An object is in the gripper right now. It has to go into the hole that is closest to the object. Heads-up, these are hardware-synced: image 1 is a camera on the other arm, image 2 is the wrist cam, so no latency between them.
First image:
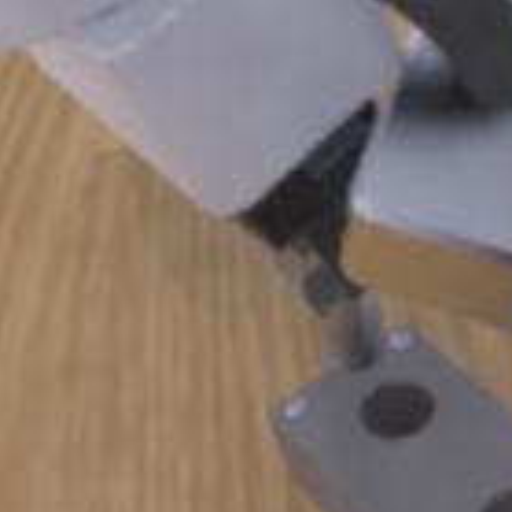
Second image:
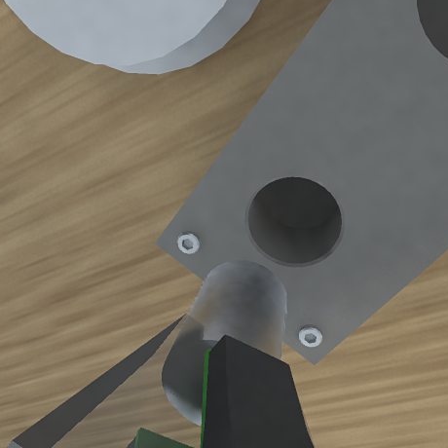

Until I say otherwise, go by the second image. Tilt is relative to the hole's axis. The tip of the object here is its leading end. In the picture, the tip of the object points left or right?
left
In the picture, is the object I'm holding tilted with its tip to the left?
Yes
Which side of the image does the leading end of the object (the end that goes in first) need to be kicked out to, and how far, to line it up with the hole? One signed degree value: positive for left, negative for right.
-2°
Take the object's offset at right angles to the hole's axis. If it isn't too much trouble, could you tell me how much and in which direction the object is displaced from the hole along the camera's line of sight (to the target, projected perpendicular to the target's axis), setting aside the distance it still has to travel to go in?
11.8 mm away from the camera
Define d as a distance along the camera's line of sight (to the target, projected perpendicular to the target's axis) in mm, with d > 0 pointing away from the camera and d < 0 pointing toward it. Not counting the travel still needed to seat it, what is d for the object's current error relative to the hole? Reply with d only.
11.8
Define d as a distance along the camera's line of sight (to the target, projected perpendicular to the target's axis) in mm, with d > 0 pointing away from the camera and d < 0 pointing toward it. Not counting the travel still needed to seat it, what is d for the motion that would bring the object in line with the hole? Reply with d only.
-11.8
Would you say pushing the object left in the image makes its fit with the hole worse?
Yes
